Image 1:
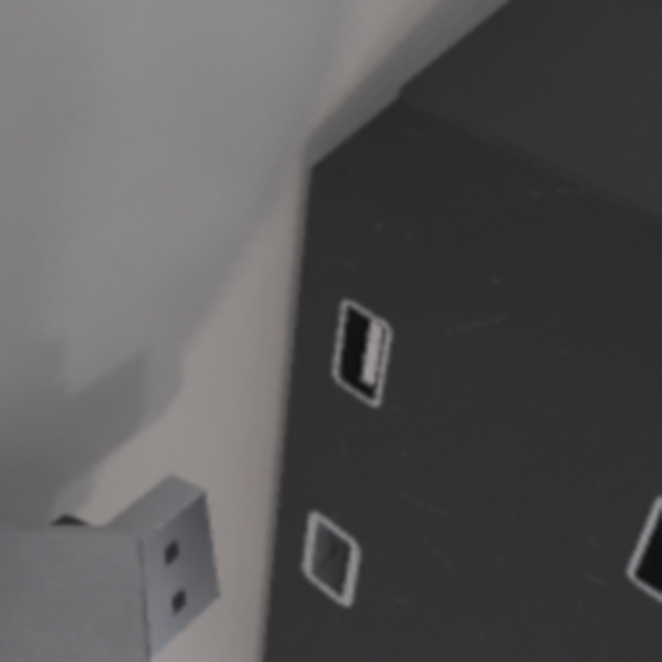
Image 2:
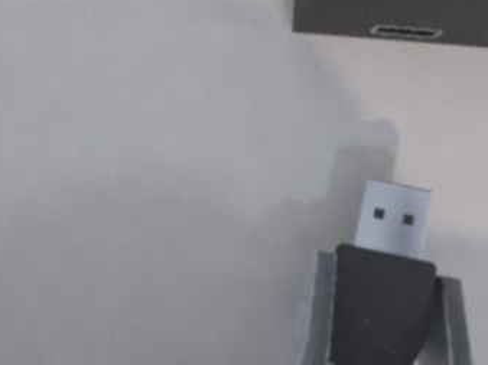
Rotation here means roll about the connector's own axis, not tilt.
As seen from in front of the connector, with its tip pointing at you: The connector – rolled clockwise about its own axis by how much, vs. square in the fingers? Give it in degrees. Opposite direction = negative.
15

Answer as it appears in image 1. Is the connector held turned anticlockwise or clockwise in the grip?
Anticlockwise

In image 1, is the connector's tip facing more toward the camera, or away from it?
Away

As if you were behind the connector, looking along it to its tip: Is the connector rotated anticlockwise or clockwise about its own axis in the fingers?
Anticlockwise
